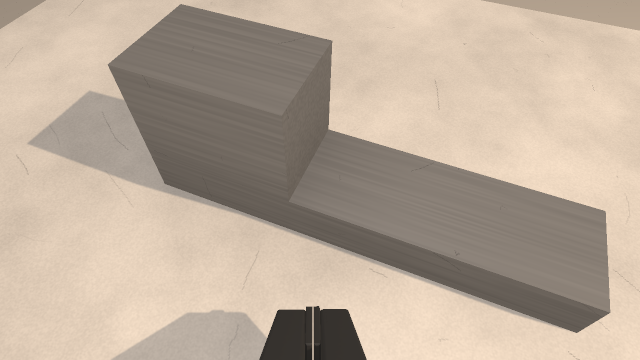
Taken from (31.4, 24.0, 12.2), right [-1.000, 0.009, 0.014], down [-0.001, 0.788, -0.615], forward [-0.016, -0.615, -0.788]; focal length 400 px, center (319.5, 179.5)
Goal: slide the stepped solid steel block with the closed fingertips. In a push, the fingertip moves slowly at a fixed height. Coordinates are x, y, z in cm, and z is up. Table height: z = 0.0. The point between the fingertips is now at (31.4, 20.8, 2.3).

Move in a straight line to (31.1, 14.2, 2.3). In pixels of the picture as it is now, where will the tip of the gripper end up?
(321, 134)

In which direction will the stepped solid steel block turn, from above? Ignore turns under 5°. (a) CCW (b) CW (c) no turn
c

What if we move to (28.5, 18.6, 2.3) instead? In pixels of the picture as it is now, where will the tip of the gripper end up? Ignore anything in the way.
(415, 247)
